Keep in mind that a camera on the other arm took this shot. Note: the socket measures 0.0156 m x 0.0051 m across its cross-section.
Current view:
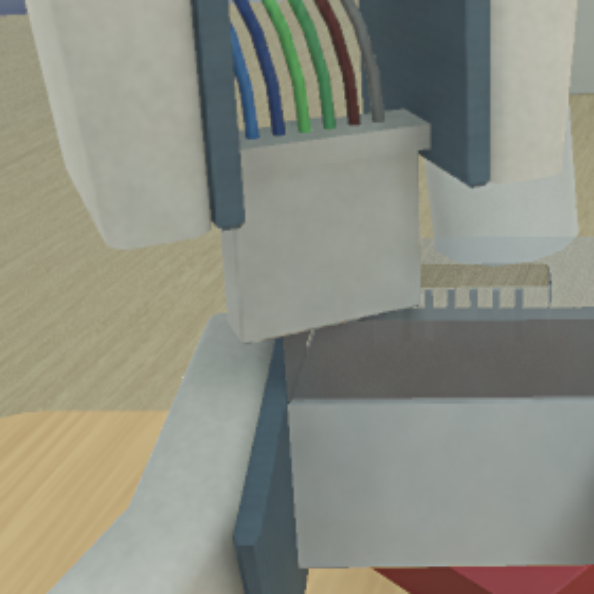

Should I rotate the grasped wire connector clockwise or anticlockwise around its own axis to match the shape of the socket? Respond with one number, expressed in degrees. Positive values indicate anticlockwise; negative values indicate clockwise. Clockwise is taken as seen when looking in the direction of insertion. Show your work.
Across its leading end, its midline runs from (234, 334) to (412, 296)
Matched to the socket, that would run from (233, 315) to (419, 314)
So it's rolled about 27° anticlockwise
=> -27
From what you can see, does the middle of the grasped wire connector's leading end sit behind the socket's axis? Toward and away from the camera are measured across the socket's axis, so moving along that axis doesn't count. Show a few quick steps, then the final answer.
Leading end at (326, 314), socket at (462, 275)
Gap along the axis ≈ 0.2 mm
Pushed straight in, it lands at (326, 316)
Its miss has a component of 35.8 px toward the viewer
Scale that way ≈ 4.96 px/mm
Offset = 35.8 / 4.96 = 7.2 mm
=> No
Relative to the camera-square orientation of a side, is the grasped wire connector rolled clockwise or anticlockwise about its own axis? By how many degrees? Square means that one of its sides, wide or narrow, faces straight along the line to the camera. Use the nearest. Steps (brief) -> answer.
Across its leading end, its midline runs from (234, 334) to (412, 296)
Square to the camera, that would run from (231, 321) to (419, 308)
So it's rolled about 18° anticlockwise
=> Anticlockwise, 18°
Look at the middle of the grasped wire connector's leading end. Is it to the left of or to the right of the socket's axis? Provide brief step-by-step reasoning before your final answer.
Leading end at (326, 314), socket at (462, 275)
Gap along the axis ≈ 0.2 mm
Pushed straight in, it lands at (326, 316)
Its miss has a component of 136.4 px to the left
Scale that way ≈ 11.91 px/mm
Offset = 136.4 / 11.91 = 11.5 mm
=> Left
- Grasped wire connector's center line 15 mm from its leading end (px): (317, 136)
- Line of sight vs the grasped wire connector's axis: 64°
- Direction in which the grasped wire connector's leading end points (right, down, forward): [-0.01, 0.95, 0.32]
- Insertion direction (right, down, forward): [-0.01, 0.95, 0.31]
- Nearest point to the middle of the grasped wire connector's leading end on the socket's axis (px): (462, 273)
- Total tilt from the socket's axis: 0°
